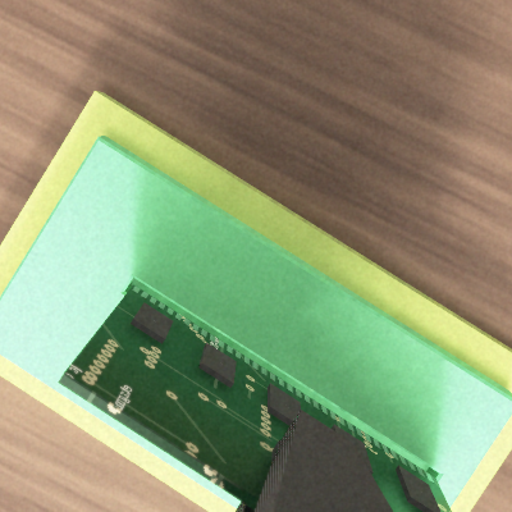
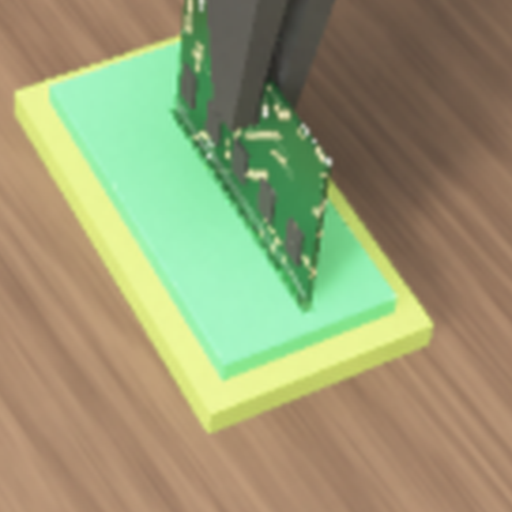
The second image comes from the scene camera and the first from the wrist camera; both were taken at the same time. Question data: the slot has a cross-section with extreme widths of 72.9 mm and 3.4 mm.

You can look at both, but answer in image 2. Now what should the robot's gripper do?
It's lined up and straight, so push it straight in.

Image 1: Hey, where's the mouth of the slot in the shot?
(280, 382)

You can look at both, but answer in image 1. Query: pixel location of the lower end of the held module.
(280, 383)

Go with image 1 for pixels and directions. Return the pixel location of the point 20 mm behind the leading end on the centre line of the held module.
(283, 423)

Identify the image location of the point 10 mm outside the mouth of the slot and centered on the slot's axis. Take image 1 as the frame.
(281, 400)

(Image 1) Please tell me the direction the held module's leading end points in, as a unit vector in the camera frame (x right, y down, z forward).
[0.07, -0.02, 1.00]

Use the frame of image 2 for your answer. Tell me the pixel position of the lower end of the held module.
(240, 201)

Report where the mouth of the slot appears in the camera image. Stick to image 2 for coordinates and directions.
(239, 204)

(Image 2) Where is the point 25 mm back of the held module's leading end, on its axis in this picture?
(248, 137)

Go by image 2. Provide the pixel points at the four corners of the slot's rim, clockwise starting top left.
(169, 109), (180, 105), (315, 307), (303, 312)

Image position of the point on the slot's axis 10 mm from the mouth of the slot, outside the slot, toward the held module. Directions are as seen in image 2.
(242, 179)

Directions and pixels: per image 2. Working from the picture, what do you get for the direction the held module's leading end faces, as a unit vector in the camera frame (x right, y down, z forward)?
[-0.04, 0.77, 0.64]

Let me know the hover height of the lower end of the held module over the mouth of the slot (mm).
1.2 mm

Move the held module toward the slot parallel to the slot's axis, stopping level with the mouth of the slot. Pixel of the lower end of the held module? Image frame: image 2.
(240, 204)

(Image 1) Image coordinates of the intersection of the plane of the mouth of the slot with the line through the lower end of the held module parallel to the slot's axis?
(280, 381)

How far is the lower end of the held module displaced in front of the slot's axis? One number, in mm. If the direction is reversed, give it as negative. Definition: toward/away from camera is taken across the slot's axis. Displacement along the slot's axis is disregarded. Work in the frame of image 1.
0.2
